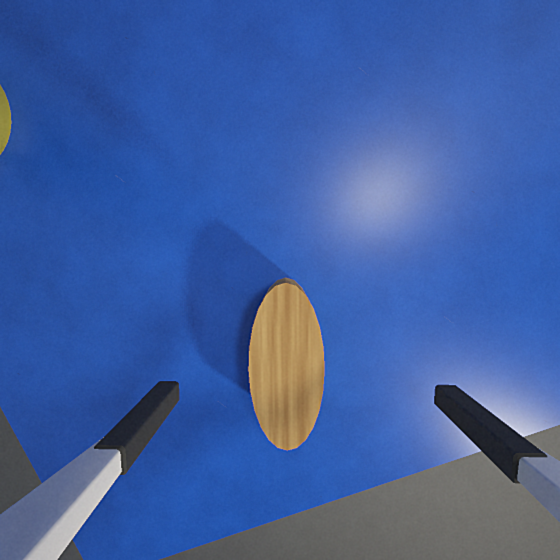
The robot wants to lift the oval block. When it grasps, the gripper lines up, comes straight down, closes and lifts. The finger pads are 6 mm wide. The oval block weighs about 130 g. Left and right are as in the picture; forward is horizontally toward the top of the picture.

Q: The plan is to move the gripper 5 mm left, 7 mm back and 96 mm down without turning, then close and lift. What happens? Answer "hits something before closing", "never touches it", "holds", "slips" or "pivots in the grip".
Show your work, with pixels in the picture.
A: Open fingertips: (224, 334) and (354, 335)
Their height above the table: 14 mm
Way in: clear.
The fingers overlap it by 25 mm from their tips.
Width at the pads: 52 mm
Once gripped, the pads press on it head-on.
Weight: about 130 g
Center of mass: (286, 358), 17 mm horizontally from the middle of where it's gripped
The pads can hold that.
Answer: holds

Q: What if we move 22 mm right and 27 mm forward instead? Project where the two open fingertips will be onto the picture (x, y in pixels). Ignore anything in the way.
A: (230, 330) and (493, 332)

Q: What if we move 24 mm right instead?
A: (235, 391) and (492, 395)

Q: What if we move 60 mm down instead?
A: (218, 340) and (377, 342)
